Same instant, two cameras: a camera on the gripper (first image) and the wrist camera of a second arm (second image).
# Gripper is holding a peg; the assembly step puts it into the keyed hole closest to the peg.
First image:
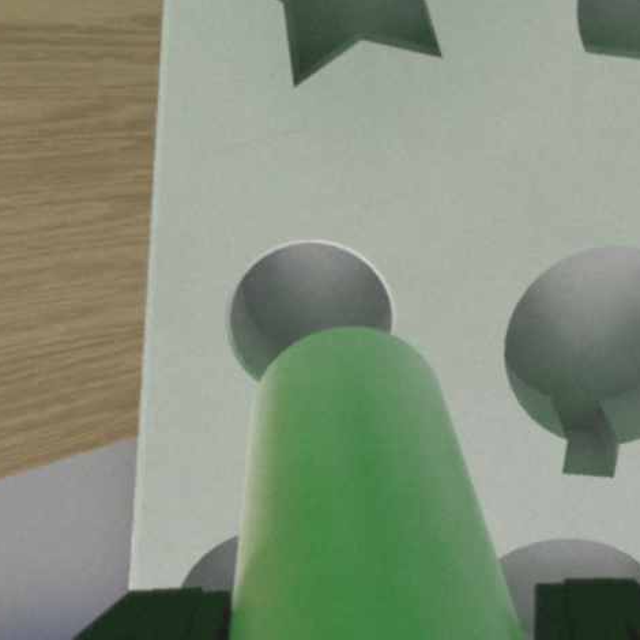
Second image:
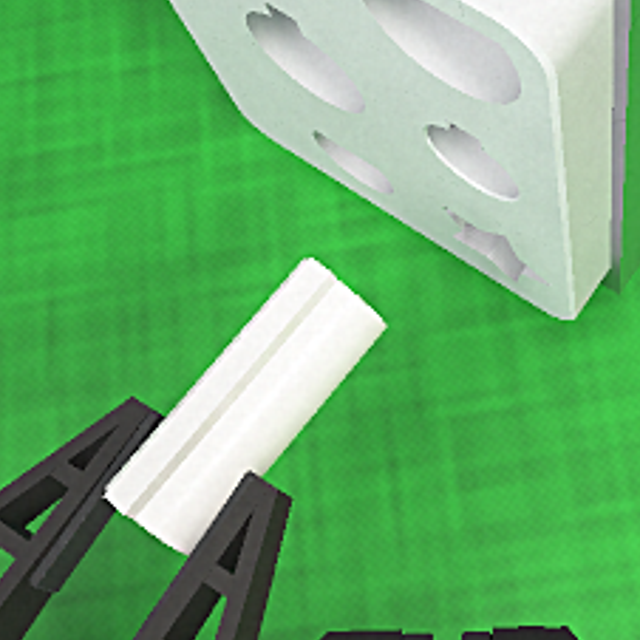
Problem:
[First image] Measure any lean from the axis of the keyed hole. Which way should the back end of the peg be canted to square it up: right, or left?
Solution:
It should be canted left.
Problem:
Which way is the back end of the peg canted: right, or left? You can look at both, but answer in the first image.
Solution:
It's canted right.
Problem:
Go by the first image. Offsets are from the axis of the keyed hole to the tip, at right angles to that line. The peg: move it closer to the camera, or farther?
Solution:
Farther
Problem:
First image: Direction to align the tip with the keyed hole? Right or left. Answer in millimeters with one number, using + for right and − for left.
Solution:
-5.1
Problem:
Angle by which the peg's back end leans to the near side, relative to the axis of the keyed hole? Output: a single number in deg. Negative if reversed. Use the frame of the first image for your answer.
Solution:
1
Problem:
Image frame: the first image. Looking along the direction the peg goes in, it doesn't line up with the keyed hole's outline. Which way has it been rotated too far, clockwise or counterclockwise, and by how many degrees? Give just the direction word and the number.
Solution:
counterclockwise 8
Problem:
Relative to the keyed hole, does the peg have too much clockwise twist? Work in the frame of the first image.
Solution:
No.
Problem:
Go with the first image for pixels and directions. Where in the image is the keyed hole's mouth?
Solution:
[311, 321]
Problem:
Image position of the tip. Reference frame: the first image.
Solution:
[349, 417]
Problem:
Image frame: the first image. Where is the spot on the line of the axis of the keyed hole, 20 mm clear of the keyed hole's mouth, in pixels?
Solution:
[302, 383]
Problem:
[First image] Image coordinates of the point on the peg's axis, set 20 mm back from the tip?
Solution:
[361, 520]
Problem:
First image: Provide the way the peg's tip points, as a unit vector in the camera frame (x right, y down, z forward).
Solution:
[-0.15, -0.25, 0.96]
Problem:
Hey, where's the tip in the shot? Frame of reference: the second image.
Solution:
[345, 293]
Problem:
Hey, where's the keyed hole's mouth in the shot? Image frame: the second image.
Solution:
[471, 164]
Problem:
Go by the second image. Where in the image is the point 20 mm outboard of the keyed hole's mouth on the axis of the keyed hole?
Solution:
[406, 249]
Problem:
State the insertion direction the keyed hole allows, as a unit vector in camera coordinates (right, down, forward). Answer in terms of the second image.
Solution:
[0.56, -0.79, 0.26]
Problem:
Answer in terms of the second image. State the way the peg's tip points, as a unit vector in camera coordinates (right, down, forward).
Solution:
[0.61, -0.76, 0.23]
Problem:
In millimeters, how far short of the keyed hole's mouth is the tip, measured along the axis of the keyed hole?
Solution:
32.3 mm
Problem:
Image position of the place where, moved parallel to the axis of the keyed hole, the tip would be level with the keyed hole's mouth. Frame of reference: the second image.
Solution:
[450, 155]
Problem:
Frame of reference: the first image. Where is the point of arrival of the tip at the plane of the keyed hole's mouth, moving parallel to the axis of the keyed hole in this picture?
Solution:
[353, 309]
